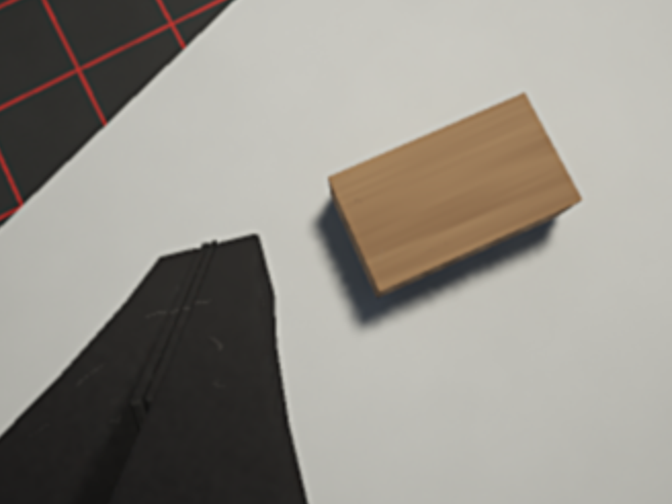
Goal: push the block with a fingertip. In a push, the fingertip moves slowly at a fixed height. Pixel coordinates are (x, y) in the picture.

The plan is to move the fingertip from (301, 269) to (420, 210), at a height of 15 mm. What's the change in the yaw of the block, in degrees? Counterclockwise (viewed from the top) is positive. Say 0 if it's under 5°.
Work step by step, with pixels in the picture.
In the picture, it goes mostly right.
The center of mass is at (449, 197).
The push's line passes through the center of mass.
Pushing right, through the center of mass, slides it with almost no turn.
Answer: 0
